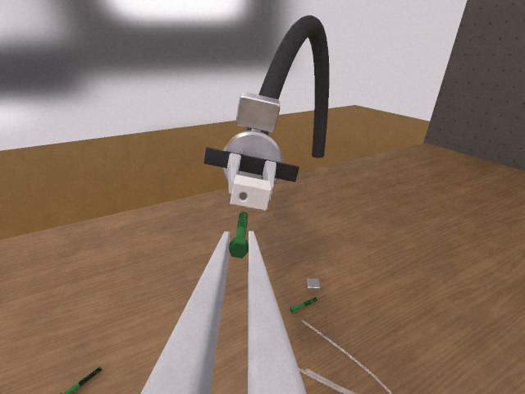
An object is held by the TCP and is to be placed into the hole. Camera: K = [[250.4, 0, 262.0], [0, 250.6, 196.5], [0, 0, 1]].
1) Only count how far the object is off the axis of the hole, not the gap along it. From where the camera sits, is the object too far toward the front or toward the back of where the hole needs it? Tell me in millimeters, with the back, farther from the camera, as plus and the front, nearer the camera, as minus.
-1.4 mm
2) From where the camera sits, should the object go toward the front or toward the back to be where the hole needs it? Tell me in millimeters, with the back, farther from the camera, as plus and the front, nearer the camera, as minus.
+1.4 mm
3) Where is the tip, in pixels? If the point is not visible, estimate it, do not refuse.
(243, 215)
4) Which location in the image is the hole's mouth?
(243, 196)
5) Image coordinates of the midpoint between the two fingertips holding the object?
(239, 240)
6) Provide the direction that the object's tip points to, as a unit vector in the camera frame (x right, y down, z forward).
[-0.01, -0.36, 0.93]
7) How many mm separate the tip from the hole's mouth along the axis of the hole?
Hard to tell at this size: roughly 39 to 61 mm. A closer look would settle it.
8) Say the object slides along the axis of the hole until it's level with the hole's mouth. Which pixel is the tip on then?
(245, 195)
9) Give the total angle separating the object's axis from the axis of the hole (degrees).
3°
